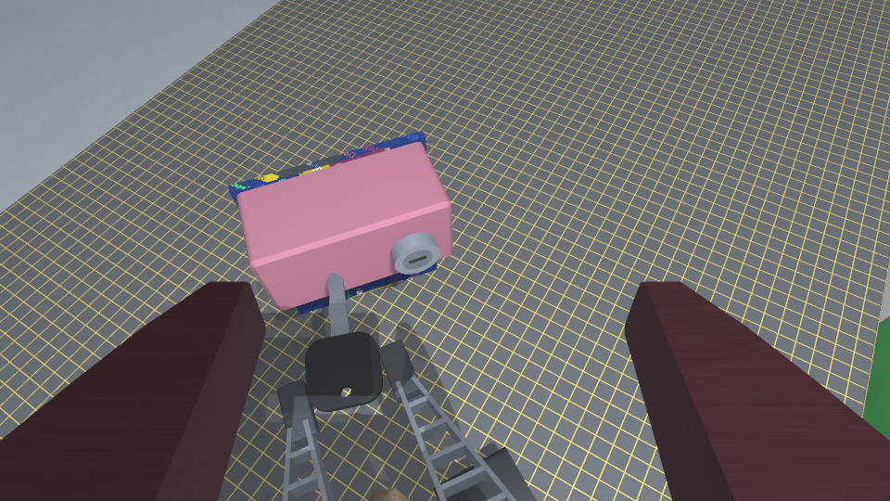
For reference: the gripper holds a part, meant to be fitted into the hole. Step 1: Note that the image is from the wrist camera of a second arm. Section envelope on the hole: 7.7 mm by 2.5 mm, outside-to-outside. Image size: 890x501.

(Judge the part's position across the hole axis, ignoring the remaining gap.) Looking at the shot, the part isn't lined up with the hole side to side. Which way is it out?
Left

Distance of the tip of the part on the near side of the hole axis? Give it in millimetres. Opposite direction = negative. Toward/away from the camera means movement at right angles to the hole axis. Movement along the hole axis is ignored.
12.9

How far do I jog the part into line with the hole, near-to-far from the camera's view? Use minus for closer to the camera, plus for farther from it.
+12.9 mm

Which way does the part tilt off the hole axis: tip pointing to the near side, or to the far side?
Near side

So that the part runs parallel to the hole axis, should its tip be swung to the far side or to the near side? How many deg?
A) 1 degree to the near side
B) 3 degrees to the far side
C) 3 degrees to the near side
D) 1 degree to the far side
B

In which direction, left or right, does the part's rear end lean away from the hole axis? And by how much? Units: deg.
9 degrees left

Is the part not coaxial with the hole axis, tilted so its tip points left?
No
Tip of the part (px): [333, 274]
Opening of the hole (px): [417, 259]
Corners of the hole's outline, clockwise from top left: [408, 261], [426, 255], [426, 258], [409, 264]
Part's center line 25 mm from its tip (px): [339, 332]
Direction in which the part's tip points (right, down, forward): [-0.20, -0.85, 0.49]
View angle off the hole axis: 58 degrees
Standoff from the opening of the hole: 1.4 mm
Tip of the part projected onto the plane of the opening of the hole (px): [332, 271]
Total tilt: 9 degrees
